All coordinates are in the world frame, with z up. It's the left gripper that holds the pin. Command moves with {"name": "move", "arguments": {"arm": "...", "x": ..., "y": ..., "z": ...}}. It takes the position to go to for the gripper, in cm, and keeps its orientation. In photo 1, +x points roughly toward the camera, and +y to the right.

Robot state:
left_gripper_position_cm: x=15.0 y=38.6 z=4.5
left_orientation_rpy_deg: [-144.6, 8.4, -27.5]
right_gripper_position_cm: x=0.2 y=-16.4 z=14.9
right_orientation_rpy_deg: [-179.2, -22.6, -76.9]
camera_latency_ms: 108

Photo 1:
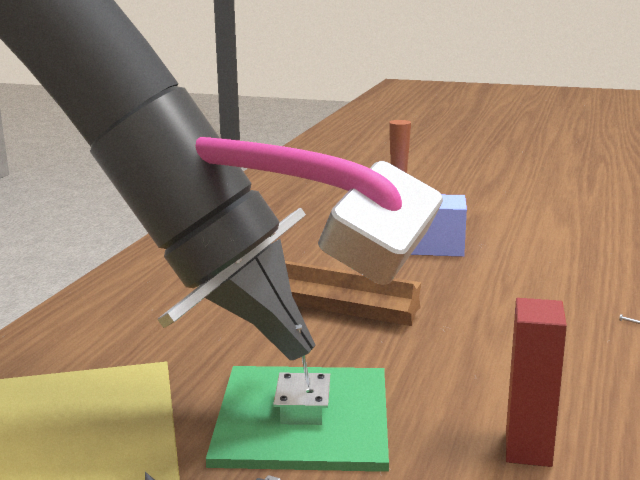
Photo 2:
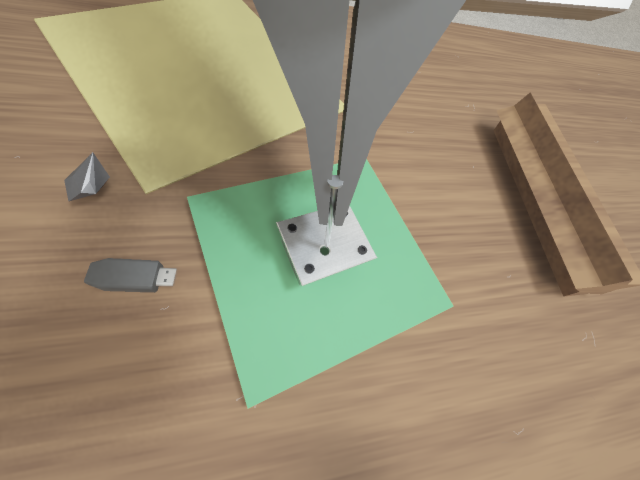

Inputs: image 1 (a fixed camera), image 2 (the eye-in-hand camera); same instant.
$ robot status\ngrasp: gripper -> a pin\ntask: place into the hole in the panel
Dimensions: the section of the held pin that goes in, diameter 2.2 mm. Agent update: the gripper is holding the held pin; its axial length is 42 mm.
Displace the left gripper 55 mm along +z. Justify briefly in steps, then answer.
Now at x=15.0 y=38.6 z=4.5
Move by x=0.0 y=0.0 z=5.5
x: 15.0 + 0.0 = 15.0
y: 38.6 + 0.0 = 38.6
z: 4.5 + 5.5 = 10.0
Final answer: {"name": "move", "arguments": {"arm": "left", "x": 15.0, "y": 38.6, "z": 10.0}}
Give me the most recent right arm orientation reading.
[-179.2, -22.6, -76.9]
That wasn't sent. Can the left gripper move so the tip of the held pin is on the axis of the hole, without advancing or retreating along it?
{"name": "move", "arguments": {"arm": "left", "x": 15.0, "y": 38.6, "z": 4.5}}
